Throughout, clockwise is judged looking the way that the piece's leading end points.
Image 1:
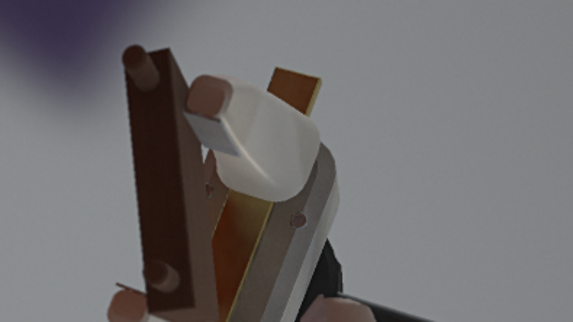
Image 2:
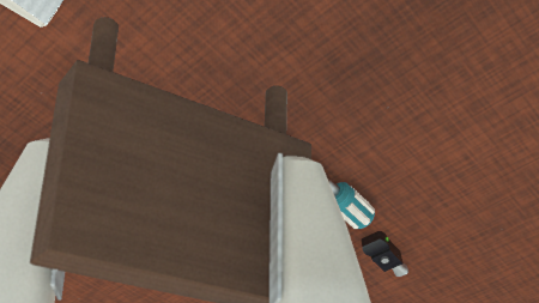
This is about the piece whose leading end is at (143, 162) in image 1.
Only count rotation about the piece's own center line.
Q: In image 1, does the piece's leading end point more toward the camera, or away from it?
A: Toward

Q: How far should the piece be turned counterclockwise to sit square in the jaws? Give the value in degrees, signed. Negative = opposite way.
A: 27
